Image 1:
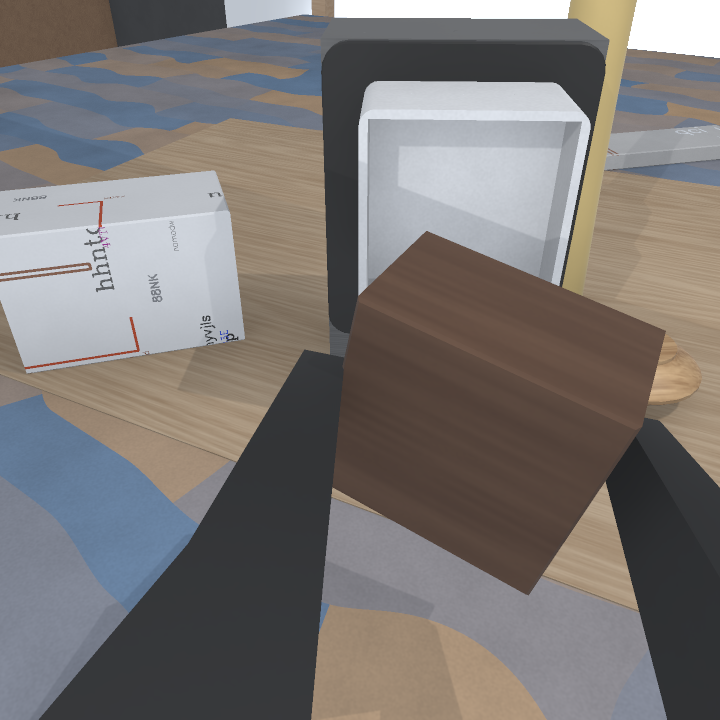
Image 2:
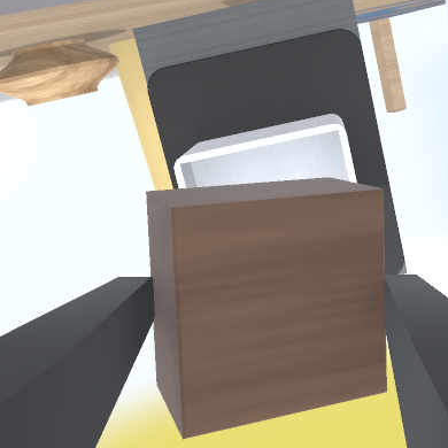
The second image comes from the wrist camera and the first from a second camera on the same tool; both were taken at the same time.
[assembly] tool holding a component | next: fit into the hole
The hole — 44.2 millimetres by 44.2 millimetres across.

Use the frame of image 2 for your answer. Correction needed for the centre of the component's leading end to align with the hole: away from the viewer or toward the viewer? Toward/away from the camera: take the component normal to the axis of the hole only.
away

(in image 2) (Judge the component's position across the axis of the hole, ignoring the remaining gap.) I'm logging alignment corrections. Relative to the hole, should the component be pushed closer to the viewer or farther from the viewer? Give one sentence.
It should be pushed farther from the viewer.

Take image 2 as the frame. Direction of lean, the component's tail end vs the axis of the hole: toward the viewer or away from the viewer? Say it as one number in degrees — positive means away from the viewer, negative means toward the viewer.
-12

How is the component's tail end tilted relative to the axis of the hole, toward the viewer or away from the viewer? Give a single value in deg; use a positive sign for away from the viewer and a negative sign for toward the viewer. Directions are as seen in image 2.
-12

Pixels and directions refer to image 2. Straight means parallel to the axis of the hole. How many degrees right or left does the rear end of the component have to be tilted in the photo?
21° left.

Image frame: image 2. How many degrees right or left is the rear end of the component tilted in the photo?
21° right.

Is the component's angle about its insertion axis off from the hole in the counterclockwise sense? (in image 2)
No.

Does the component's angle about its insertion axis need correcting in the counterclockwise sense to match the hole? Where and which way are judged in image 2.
Yes.
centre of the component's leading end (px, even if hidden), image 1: (500, 370)
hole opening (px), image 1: (464, 220)
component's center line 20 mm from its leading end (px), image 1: (458, 443)
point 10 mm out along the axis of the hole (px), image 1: (468, 238)
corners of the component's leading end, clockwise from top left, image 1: (429, 233), (661, 330), (563, 490), (381, 399)
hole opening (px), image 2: (277, 223)
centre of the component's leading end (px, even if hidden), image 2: (245, 276)
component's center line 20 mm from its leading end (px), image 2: (281, 302)
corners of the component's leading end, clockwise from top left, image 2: (148, 193), (326, 179), (330, 348), (158, 381)
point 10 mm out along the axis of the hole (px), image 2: (274, 233)
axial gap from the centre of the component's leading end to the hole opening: 52.3 mm
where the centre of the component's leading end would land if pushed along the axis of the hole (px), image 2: (266, 211)
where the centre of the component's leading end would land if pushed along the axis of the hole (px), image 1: (471, 237)
